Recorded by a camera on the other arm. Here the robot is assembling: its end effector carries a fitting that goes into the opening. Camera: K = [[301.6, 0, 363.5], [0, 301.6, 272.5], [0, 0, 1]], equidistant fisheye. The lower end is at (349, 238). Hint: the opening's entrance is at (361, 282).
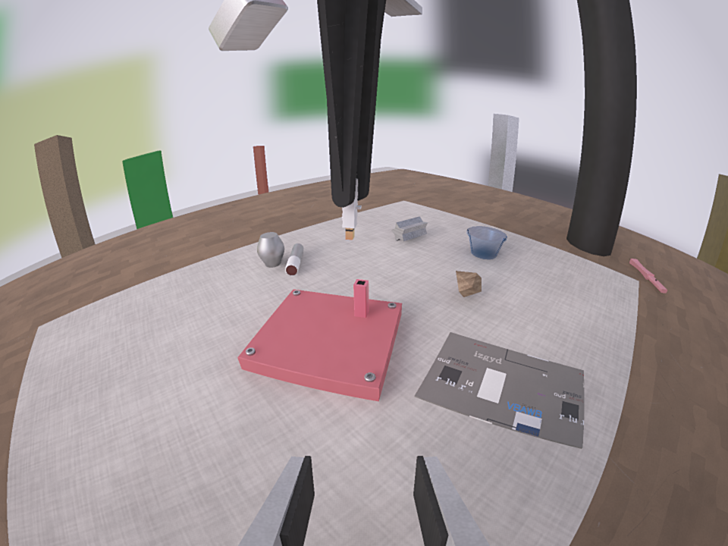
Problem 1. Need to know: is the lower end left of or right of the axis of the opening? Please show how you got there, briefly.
Lower end at (349, 238), opening at (361, 282)
Gap along the axis ≈ 25.9 mm
Pushed straight in, it lands at (351, 281)
Its miss has a component of 9.5 px left
Scale that way ≈ 1.8 px/mm
Offset = 9.5 / 1.8 = 5.3 mm
=> Left
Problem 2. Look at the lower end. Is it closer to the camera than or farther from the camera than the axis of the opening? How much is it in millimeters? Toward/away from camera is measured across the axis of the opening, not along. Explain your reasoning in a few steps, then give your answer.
Lower end at (349, 238), opening at (361, 282)
Gap along the axis ≈ 25.9 mm
Pushed straight in, it lands at (351, 281)
Its miss has a component of 1.4 px farther from the camera
Scale that way ≈ 0.9 px/mm
Offset = 1.4 / 0.9 = 1.6 mm
=> Farther, 1.6 mm
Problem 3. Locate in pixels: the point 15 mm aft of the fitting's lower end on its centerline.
(350, 211)
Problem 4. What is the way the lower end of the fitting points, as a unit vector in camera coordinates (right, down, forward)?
[-0.02, 0.87, 0.50]
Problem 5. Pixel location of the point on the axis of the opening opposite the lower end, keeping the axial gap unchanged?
(360, 239)
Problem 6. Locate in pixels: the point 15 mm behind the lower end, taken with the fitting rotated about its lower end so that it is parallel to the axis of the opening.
(348, 210)
